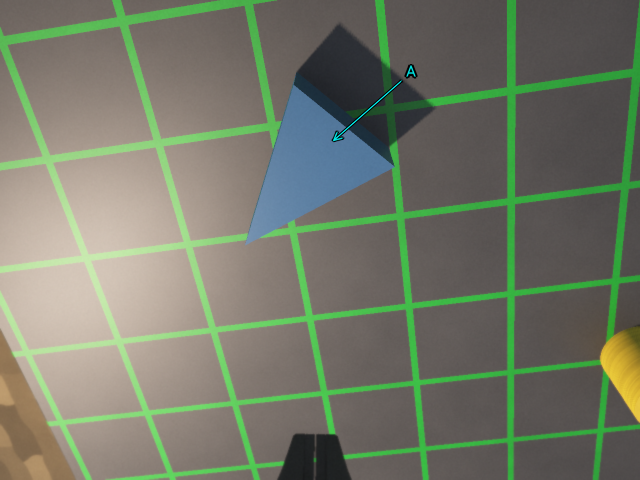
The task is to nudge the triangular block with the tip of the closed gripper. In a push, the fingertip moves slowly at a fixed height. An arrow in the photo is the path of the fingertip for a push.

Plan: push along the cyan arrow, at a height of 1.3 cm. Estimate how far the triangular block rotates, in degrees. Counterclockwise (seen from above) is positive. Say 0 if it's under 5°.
0
